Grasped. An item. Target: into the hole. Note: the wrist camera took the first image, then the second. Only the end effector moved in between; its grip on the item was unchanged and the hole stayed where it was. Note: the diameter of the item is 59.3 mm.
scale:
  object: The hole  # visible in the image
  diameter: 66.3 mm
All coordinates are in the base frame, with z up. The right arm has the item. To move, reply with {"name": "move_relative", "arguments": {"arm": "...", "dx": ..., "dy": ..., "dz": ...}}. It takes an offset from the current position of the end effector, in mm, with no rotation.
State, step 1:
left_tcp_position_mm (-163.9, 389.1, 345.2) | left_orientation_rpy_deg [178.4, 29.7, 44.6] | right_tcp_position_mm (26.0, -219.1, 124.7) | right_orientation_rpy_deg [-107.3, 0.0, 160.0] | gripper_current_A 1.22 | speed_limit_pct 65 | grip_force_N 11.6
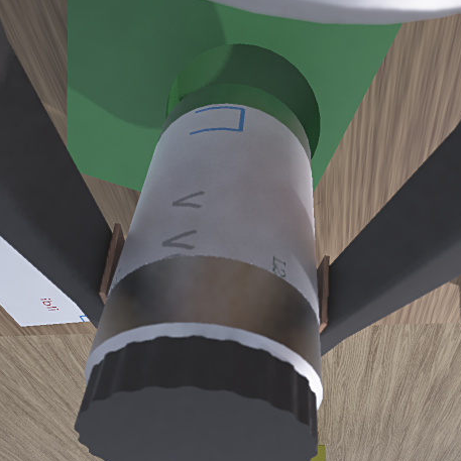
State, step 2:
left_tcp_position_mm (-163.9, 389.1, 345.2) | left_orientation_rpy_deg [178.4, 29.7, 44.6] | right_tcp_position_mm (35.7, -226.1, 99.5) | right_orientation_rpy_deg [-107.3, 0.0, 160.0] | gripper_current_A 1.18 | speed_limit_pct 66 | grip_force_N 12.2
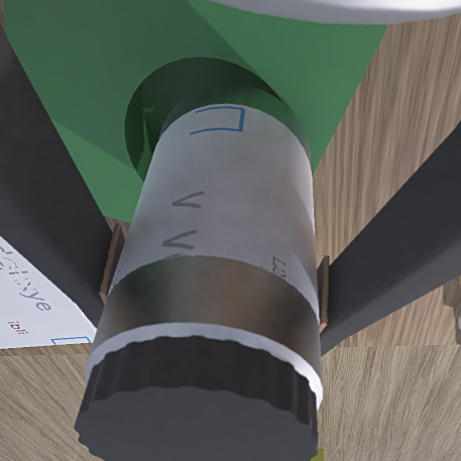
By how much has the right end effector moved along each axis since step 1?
(9.7, -7.0, -25.2)
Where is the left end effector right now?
(-163.9, 389.1, 345.2)
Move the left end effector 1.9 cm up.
{"name": "move_relative", "arguments": {"arm": "left", "dx": 0.0, "dy": 0.0, "dz": 19.0}}
